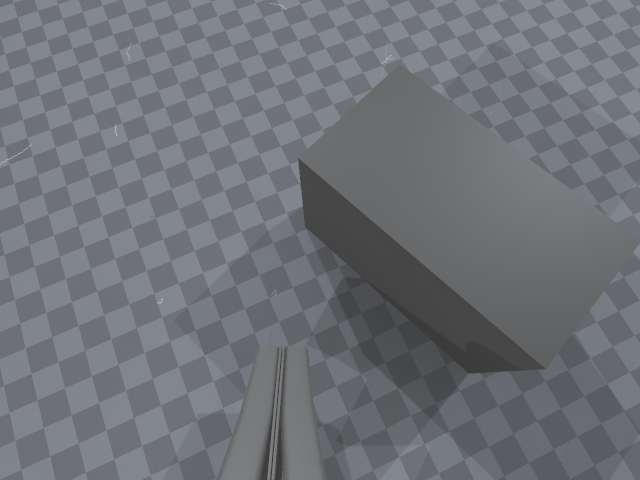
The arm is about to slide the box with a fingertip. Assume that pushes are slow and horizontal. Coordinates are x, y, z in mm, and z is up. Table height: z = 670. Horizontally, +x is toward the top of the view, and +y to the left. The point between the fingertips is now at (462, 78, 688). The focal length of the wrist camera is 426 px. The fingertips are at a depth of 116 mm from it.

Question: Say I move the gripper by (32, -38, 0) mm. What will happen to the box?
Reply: It slides along with almost no turn.

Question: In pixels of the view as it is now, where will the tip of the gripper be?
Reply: (414, 254)

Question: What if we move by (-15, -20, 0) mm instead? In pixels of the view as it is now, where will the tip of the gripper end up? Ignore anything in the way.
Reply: (358, 423)

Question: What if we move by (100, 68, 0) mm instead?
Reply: (95, 65)
